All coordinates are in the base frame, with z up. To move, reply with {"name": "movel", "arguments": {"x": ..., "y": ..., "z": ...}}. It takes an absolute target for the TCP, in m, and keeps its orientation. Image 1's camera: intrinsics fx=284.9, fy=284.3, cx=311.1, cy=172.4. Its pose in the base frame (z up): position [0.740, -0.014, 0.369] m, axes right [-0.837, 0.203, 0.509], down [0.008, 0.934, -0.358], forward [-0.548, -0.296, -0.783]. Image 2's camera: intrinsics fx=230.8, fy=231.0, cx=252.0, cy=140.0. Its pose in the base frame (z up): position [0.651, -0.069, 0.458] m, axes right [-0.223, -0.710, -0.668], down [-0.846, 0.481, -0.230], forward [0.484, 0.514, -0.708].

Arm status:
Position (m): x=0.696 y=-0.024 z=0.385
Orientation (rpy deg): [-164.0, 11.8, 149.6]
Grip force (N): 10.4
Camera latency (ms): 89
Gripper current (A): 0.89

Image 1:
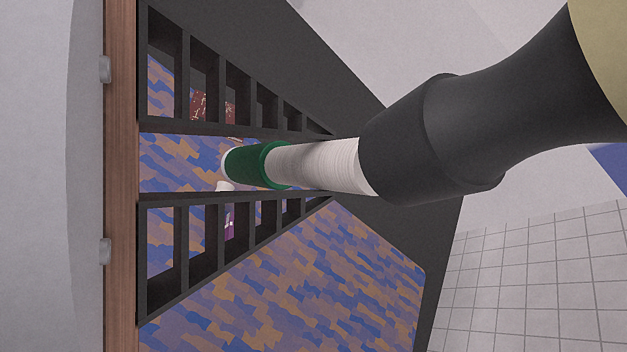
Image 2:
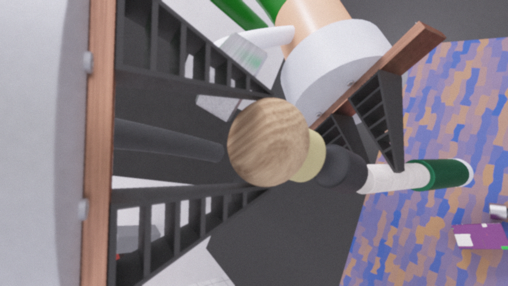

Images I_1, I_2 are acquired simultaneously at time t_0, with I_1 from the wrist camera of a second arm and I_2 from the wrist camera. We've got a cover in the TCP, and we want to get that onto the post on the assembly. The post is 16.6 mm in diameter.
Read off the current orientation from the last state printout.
[-164.0, 11.8, 149.6]

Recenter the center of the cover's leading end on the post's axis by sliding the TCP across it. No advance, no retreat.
{"name": "movel", "arguments": {"x": 0.692, "y": -0.023, "z": 0.384}}
